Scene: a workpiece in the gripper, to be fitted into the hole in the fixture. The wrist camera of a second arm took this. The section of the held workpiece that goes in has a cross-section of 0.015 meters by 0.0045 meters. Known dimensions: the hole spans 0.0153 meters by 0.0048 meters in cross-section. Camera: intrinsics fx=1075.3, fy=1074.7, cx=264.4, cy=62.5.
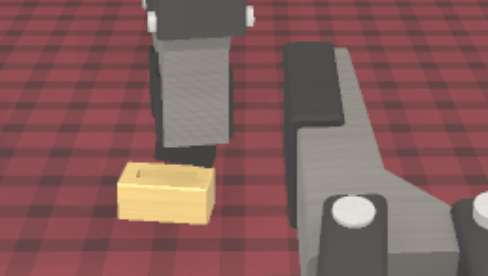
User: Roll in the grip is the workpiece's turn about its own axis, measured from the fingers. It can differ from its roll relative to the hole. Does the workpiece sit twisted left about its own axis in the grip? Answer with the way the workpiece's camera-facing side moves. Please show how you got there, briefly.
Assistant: Across its bottom, its midline runs from x=155, y=155 to x=213, y=164
Square in the fingers, that would run from x=155, y=160 to x=213, y=160
So it's rolled about 17° left
=> yes

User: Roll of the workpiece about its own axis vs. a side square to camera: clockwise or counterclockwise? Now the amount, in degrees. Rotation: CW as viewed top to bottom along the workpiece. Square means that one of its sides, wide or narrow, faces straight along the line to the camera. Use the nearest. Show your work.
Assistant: Across its bottom, its midline runs from x=155, y=155 to x=213, y=164
Square to the camera, that would run from x=155, y=157 to x=214, y=162
So it's rolled about 8° clockwise
=> clockwise, 8 degrees

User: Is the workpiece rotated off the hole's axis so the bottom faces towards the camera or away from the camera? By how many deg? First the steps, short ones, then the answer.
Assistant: Bottom at x=184, y=160
10 mm back along its center line: x=187, y=126
If it were straight, that would be at x=183, y=124
The difference has a component of 2.0 px towards the camera
At about 1.7 px/mm, that's 2.0 / 1.7 = 1.2 mm
Its top leans asin(1.2 / 10) = 7° that way, so its bottom points away from the camera
=> away, 7 degrees

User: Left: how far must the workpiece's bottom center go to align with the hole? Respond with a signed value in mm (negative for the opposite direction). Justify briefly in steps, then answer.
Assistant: Bottom at x=184, y=160, hole at x=166, y=175
Gap along the axis ≈ 5.5 mm
Pushed straight in, it lands at x=185, y=179
Its miss has a component of 18.8 px right
Scale that way ≈ 3.9 px/mm
Offset = 18.8 / 3.9 = 4.8 mm
=> 4.8

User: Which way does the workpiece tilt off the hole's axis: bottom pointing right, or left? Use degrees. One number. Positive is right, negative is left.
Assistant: -5

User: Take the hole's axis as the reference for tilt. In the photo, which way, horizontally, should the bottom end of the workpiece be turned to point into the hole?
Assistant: Right

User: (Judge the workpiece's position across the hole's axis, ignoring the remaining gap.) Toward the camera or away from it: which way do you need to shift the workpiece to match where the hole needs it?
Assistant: Away

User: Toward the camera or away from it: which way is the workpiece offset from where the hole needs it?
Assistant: Toward
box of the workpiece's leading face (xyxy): [153, 150, 215, 169]
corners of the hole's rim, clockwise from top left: x=139, y=169, x=197, y=172, x=193, y=181, x=135, y=177
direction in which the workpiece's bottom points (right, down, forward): [-0.11, 0.88, 0.47]
